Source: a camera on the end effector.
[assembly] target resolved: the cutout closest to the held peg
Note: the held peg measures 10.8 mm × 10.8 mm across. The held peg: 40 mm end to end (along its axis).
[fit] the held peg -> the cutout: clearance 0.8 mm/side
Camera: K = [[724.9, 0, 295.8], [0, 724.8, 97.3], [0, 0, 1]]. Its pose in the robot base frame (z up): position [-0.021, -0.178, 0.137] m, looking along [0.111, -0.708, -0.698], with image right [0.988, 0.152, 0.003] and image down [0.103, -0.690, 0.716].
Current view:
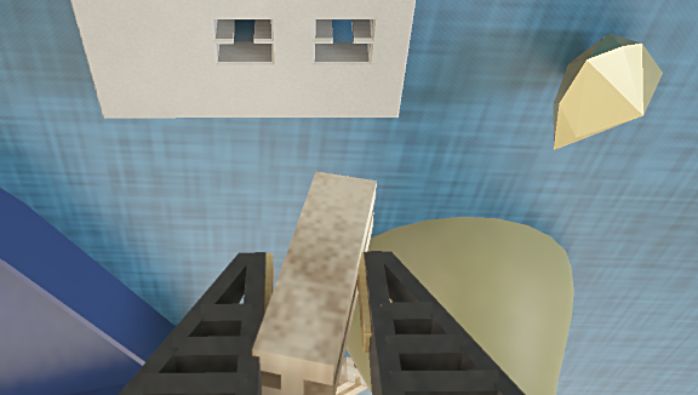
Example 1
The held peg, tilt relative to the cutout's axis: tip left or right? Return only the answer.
right

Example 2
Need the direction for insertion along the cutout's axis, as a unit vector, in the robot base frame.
[0.00, 0.00, -1.00]

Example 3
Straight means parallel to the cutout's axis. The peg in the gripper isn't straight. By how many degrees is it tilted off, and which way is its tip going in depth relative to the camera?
16°, tip away from the camera

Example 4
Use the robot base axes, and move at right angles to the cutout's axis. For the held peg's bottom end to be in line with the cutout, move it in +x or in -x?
+x

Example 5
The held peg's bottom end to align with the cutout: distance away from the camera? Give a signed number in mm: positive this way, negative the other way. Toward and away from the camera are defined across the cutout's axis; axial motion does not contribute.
-0.2

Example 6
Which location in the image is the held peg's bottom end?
(344, 200)

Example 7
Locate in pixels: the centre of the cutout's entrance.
(343, 42)

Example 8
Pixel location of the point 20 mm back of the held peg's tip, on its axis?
(322, 278)

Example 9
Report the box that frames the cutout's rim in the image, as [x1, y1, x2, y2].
[314, 20, 373, 63]

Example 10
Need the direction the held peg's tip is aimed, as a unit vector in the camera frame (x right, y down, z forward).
[0.23, -0.50, 0.84]

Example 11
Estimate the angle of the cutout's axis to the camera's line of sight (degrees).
42 degrees

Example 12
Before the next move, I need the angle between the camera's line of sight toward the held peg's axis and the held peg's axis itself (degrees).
39 degrees

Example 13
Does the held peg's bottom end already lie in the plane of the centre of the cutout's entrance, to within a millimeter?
no

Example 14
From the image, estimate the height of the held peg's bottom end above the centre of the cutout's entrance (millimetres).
42.4 mm

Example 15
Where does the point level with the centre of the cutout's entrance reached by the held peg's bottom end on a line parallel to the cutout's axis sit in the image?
(334, 44)

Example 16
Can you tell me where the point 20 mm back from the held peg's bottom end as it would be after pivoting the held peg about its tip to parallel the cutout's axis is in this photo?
(350, 301)
